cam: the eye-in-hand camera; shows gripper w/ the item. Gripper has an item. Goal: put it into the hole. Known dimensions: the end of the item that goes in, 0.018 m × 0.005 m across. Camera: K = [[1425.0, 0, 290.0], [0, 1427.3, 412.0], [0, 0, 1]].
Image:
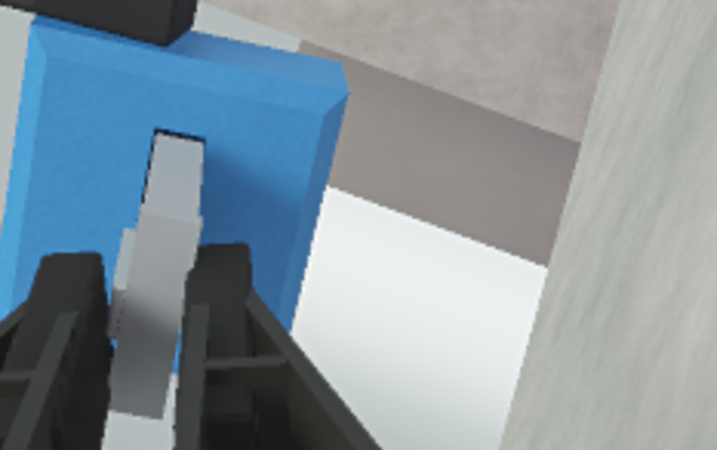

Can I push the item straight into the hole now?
Yes. It's lined up and straight, so slide it straight in.
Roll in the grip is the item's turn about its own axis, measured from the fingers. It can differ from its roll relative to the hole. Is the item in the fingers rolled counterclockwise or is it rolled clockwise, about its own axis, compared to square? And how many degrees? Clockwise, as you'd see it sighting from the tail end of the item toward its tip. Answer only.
Clockwise, 15°
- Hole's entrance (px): (164, 215)
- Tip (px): (164, 218)
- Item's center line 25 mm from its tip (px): (153, 306)
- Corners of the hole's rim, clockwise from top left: (154, 127), (206, 138), (174, 298), (125, 289)
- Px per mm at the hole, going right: 9.3
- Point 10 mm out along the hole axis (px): (160, 247)
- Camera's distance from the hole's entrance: 15.6 cm
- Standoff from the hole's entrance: 1 mm
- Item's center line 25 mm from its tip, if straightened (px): (152, 307)
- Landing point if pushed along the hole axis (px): (165, 215)
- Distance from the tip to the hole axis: 0 mm
